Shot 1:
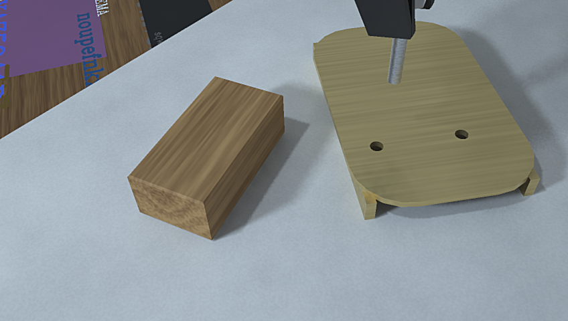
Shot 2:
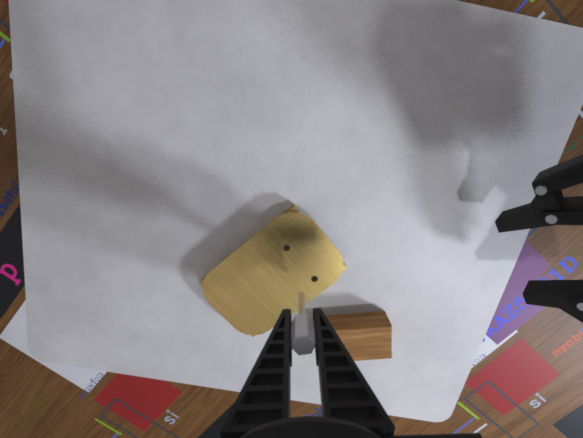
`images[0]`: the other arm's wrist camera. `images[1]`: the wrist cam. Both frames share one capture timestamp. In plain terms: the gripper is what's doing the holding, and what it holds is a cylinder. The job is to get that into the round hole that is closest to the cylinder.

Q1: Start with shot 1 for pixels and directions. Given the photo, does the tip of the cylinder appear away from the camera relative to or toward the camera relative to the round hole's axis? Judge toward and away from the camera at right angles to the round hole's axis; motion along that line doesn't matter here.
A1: Away
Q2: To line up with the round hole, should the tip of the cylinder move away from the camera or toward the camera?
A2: Toward
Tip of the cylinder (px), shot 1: (394, 80)
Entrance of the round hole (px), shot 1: (376, 146)
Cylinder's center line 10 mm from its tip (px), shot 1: (398, 51)
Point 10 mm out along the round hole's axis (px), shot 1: (379, 122)
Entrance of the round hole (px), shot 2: (314, 278)
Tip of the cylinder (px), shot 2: (301, 295)
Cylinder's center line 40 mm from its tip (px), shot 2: (303, 340)
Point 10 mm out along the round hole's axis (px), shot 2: (315, 286)
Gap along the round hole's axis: 19.6 mm
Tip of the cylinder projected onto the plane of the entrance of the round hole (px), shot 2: (300, 279)
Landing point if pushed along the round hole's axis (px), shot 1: (387, 128)
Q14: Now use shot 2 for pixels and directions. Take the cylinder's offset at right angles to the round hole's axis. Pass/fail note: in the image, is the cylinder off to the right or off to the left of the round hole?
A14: Off to the left
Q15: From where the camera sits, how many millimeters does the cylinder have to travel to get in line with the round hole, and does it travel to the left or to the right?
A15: 8.7 mm, to the right
